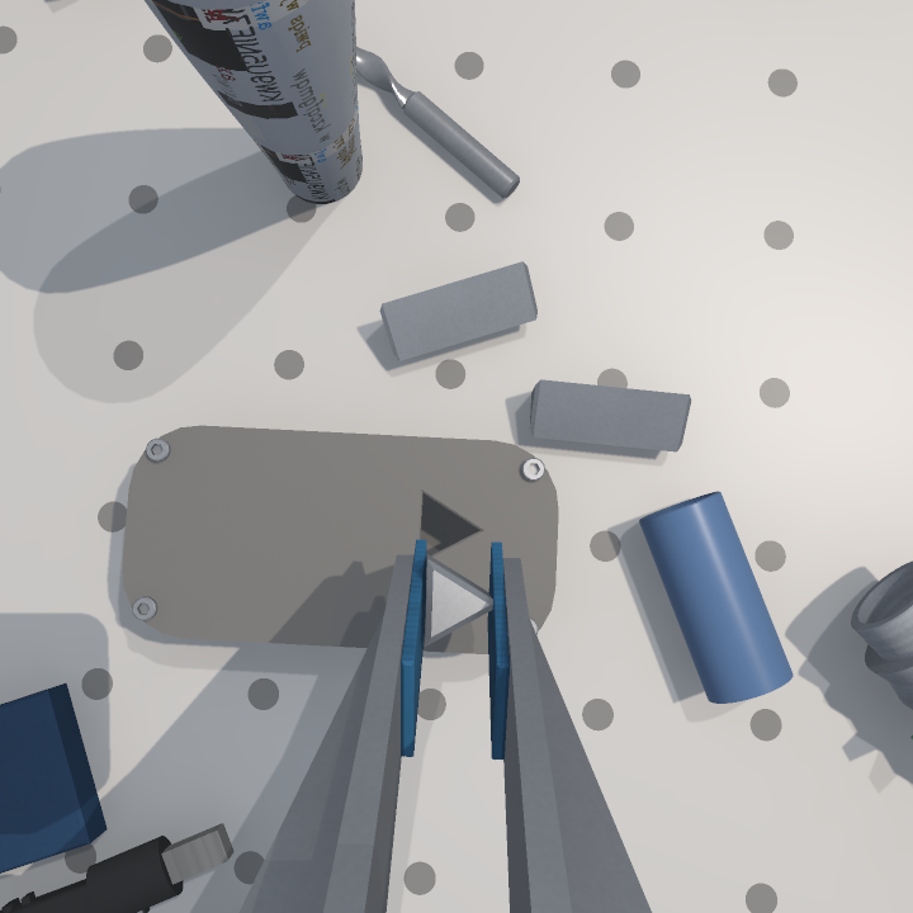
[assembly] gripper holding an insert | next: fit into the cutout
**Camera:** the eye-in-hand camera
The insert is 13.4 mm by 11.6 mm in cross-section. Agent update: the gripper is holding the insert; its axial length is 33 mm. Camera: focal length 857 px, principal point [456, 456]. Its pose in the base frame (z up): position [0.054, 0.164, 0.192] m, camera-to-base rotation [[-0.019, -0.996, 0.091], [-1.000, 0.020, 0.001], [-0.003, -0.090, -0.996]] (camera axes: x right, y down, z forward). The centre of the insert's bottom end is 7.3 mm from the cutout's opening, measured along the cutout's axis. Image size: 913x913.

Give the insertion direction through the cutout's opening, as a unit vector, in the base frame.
[0.00, 0.00, -1.00]
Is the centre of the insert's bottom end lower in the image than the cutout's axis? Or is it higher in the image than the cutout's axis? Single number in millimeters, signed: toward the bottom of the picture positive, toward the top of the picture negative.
+11.7
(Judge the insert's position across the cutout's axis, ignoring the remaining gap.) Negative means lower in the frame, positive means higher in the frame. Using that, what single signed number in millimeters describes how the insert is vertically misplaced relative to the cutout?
-11.7 mm
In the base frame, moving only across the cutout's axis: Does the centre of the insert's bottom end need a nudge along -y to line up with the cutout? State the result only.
No
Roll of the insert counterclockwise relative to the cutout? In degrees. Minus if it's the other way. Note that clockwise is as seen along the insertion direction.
+1.3
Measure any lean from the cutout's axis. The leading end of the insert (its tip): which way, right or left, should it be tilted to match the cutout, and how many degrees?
Right, 2.3°
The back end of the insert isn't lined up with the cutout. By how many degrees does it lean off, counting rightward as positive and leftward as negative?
+2.3°
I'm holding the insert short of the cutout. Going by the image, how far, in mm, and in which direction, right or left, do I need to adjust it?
1.3 mm, left
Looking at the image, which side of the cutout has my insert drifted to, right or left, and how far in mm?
Right, 1.3 mm
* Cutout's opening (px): [440, 528]
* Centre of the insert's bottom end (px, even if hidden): [446, 589]
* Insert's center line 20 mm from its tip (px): [449, 597]
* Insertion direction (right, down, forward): [0.00, 0.09, 1.00]
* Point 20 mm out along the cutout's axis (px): [438, 527]
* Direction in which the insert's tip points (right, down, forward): [-0.04, 0.09, 1.00]
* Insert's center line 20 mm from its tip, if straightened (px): [444, 597]
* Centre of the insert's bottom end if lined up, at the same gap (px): [439, 527]
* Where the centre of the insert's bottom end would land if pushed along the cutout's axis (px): [446, 587]
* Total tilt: 2.3°
